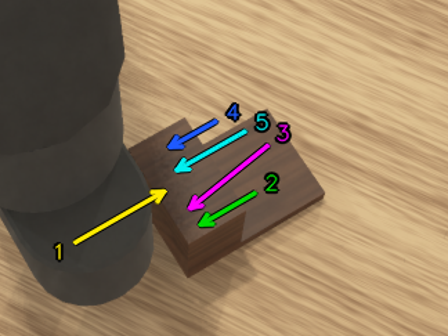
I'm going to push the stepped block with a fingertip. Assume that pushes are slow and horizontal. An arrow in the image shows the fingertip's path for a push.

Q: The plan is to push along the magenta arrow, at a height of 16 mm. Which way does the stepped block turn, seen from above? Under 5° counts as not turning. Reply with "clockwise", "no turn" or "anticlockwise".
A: no turn

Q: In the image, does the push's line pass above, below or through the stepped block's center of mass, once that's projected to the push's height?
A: Through it

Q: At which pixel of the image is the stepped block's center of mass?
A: [200, 195]

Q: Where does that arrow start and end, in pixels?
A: From [267, 145] to [190, 208]
